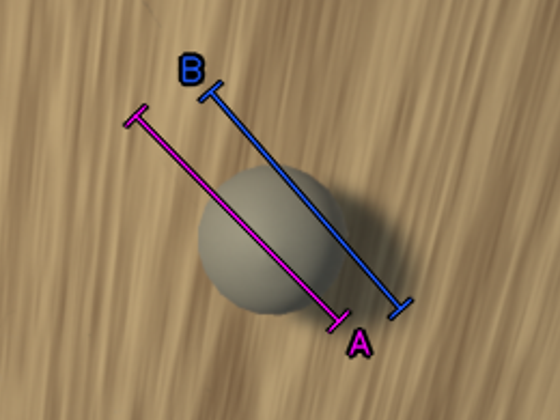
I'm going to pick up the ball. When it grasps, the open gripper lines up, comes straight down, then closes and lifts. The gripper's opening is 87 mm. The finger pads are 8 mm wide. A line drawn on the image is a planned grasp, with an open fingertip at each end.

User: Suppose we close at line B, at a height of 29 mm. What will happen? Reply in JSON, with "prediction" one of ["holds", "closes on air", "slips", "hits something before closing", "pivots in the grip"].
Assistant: {"prediction": "slips"}
